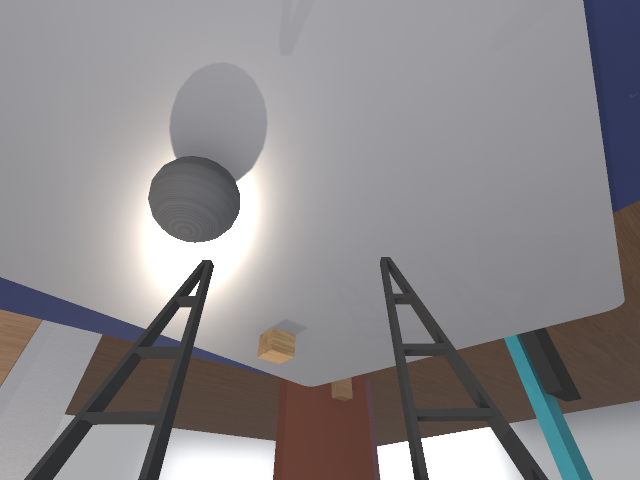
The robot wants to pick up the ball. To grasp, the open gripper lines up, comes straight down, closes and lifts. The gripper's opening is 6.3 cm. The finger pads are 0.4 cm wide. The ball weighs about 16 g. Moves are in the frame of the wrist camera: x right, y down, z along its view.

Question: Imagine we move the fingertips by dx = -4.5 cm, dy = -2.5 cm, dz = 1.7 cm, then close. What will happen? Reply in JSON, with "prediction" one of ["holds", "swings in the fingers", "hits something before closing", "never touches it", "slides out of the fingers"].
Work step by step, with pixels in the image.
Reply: Open fingertips: (123, 202) and (268, 200)
Their height above the table: 1.9 cm
Way in: clear.
The fingers overlap it by 1.7 cm from their tips.
Width at the pads: 3.6 cm
Once gripped, the pads press on it about 10° from head-on.
Weight: about 16 g
Center of mass: (196, 200), 0.0 cm horizontally from the middle of where it's gripped
The pads can hold that.
Answer: {"prediction": "holds"}

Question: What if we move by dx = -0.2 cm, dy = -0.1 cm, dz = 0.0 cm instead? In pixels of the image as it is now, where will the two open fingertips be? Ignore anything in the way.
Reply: (208, 260) and (376, 257)

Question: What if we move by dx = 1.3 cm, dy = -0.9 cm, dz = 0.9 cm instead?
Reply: (252, 238) and (408, 236)
